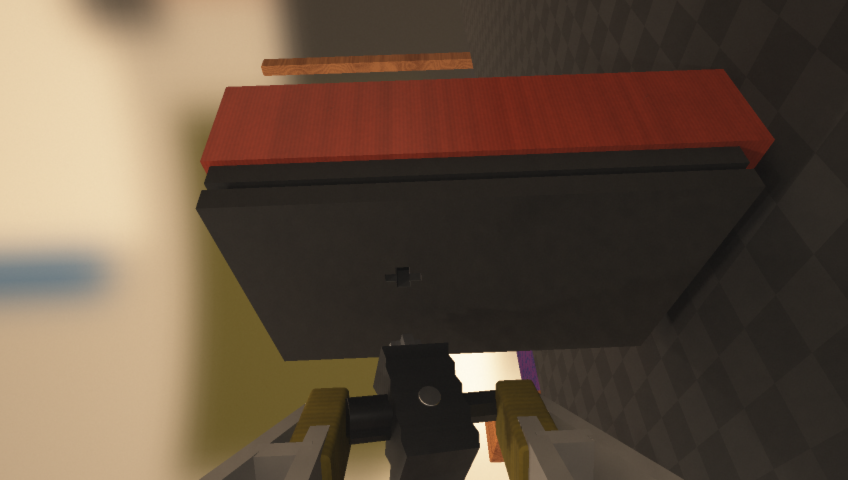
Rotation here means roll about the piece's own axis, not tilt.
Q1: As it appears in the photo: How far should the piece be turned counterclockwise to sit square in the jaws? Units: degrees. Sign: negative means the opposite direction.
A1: 12
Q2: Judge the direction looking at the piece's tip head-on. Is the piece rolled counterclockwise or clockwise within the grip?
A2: counterclockwise
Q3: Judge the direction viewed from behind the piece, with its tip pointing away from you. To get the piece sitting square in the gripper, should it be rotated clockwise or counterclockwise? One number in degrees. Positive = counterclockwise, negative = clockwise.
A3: 12
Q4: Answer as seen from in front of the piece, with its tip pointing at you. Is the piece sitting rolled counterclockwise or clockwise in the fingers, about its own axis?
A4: counterclockwise
